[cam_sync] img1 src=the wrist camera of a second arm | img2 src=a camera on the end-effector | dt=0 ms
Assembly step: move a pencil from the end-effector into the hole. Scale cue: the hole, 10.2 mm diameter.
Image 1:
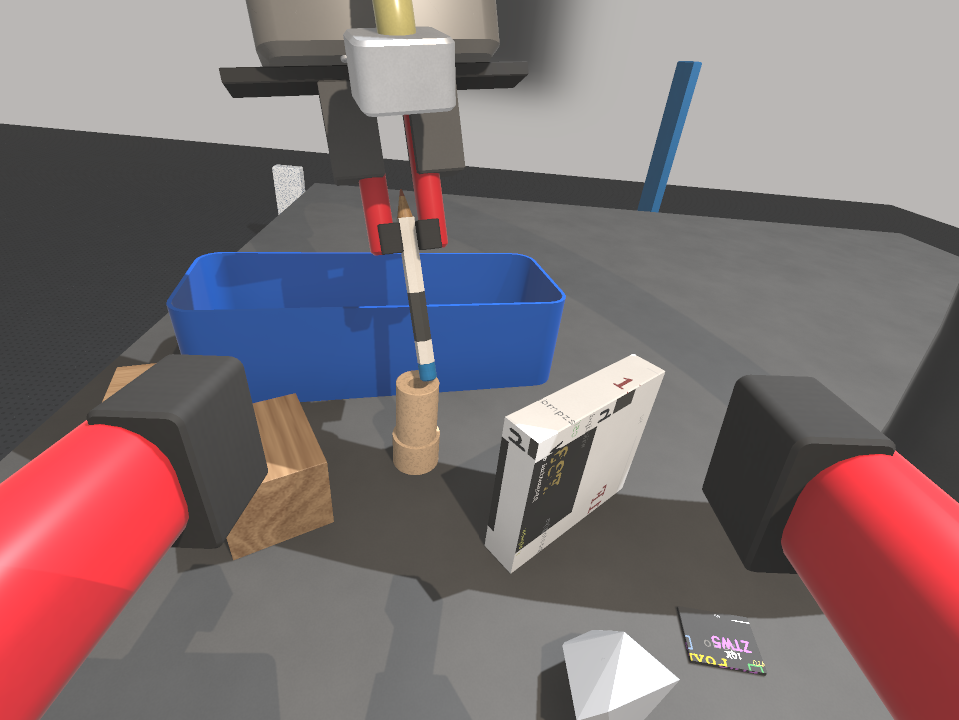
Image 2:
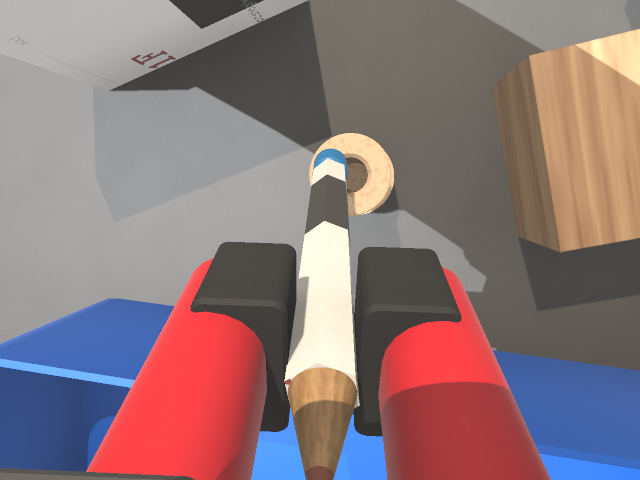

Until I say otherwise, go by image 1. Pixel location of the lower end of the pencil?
(428, 379)
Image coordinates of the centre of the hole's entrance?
(417, 381)
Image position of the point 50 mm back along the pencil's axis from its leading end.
(414, 286)
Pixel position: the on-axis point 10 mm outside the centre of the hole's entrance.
(417, 366)
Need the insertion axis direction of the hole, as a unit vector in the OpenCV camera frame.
[-0.09, 0.84, 0.54]
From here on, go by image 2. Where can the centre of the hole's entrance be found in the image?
(349, 175)
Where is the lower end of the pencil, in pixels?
(330, 163)
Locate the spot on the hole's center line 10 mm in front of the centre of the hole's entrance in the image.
(347, 174)
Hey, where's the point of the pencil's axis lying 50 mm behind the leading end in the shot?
(327, 249)
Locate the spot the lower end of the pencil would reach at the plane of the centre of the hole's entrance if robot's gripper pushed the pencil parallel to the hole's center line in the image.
(331, 164)
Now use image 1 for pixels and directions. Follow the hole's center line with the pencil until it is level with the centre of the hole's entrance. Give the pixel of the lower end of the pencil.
(428, 383)
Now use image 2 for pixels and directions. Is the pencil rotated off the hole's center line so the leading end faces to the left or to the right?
Left
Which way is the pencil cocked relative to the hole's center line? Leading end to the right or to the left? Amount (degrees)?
Left, 5°
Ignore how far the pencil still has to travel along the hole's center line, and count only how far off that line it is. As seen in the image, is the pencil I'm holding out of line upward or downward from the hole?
upward
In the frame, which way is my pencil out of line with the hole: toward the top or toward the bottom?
top
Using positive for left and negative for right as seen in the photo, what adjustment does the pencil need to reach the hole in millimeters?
-5.2 mm
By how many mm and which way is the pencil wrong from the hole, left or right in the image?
5.2 mm left
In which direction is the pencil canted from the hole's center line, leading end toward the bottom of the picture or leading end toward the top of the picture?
Up
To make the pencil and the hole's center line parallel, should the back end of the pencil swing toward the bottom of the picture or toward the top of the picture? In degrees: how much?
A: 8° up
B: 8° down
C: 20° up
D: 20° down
C
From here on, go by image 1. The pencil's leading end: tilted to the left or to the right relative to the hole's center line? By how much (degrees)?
Right, 10°
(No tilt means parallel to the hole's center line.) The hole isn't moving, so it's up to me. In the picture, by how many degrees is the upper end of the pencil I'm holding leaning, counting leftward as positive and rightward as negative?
10°
